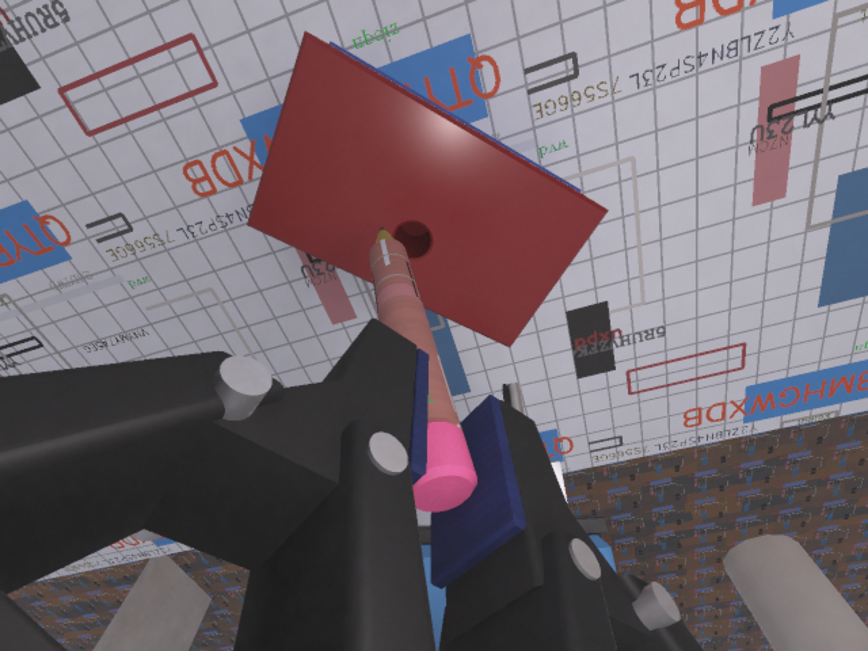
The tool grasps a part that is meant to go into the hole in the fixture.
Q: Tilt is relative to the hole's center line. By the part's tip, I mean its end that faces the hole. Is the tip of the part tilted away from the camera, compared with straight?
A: No
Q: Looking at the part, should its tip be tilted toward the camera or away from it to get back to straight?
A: away
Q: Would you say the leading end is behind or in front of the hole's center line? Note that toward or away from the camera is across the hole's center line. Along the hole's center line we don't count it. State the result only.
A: In front
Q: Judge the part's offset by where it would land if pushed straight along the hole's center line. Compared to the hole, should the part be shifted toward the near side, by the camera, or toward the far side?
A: Toward the far side, 6.8 mm.
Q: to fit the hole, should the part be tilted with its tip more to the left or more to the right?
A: right
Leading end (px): [381, 228]
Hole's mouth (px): [412, 241]
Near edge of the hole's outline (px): [417, 223]
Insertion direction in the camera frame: [0.00, -0.48, 0.88]
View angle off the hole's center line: 17 degrees
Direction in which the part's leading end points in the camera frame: [-0.19, -0.58, 0.79]
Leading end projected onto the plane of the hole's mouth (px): [387, 215]
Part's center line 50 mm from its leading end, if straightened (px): [356, 287]
